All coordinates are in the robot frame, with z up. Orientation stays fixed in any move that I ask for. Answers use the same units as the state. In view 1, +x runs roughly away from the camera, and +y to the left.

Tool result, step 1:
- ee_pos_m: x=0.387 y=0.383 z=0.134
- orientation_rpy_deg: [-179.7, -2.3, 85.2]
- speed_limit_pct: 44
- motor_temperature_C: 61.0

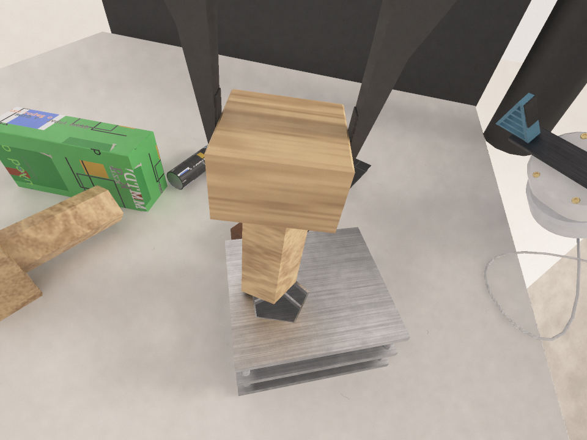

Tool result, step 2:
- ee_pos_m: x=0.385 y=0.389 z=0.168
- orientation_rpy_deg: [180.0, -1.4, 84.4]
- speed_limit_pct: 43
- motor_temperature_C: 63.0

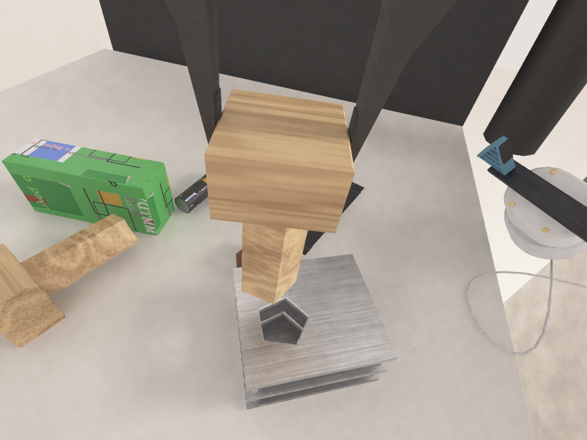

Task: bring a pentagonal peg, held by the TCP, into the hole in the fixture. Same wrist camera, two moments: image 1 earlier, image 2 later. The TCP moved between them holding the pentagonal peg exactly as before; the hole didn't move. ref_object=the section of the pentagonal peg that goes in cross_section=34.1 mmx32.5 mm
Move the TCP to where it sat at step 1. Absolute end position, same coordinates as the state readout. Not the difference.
x=0.387 y=0.383 z=0.134

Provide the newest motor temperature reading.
63.0 C
